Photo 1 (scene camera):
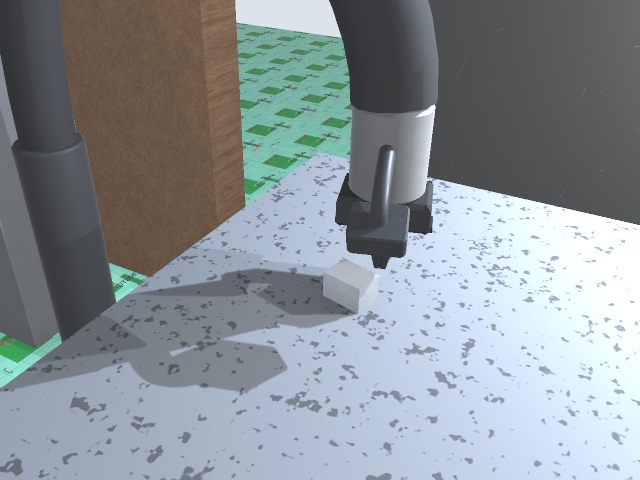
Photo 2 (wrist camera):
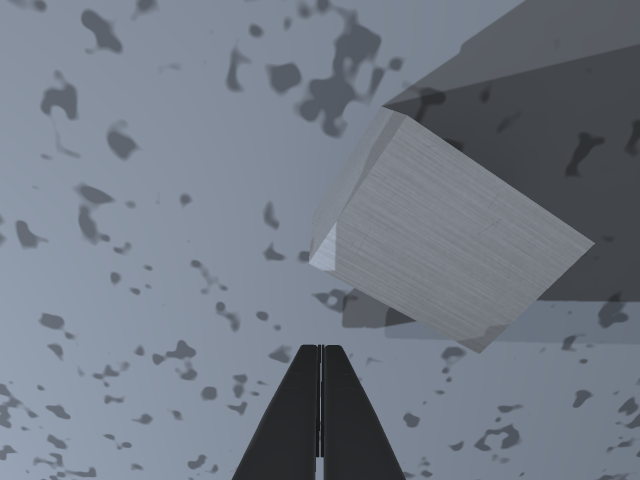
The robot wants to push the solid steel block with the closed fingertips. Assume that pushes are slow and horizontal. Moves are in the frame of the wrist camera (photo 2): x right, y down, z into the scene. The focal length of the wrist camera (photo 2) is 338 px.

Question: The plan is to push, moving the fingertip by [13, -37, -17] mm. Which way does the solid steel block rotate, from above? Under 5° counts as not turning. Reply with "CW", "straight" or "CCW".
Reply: CW

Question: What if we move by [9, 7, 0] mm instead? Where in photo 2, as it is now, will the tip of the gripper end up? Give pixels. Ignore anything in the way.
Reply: [353, 387]
